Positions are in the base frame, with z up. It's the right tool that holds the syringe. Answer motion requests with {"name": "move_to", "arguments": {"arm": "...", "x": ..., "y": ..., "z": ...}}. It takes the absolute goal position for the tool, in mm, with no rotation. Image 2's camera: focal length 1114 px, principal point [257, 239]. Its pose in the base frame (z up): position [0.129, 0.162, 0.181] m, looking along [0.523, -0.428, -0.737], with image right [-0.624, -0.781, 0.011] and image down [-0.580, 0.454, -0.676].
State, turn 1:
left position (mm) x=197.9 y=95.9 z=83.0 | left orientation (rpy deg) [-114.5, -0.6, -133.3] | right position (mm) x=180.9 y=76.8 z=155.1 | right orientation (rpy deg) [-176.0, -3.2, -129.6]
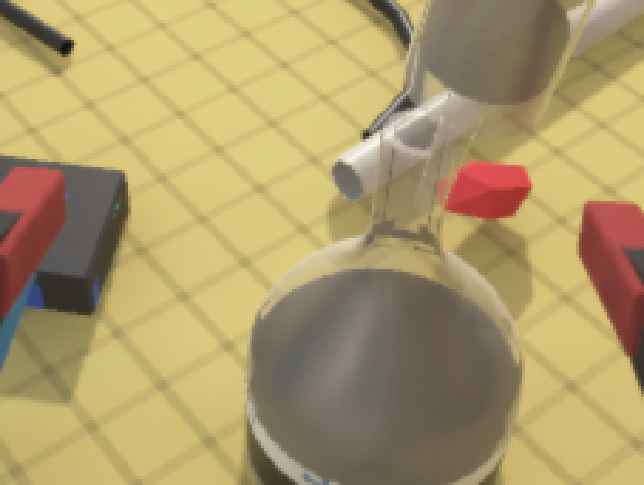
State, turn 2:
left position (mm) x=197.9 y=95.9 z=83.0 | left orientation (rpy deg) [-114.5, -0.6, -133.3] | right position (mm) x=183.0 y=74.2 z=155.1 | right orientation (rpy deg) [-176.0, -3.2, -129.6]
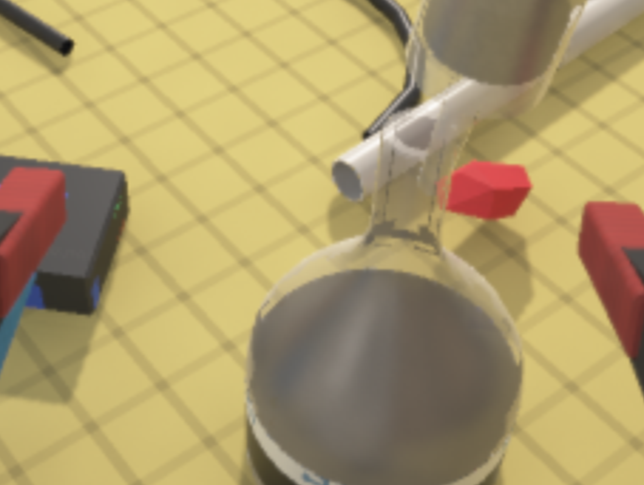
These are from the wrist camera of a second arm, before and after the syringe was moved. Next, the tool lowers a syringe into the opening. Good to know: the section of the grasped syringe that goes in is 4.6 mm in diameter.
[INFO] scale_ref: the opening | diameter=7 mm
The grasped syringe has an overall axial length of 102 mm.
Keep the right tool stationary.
{"name": "move_to", "arguments": {"arm": "right", "x": 183.0, "y": 74.2, "z": 155.1}}
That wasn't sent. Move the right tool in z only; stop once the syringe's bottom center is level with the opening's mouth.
{"name": "move_to", "arguments": {"arm": "right", "x": 183.0, "y": 74.2, "z": 154.0}}
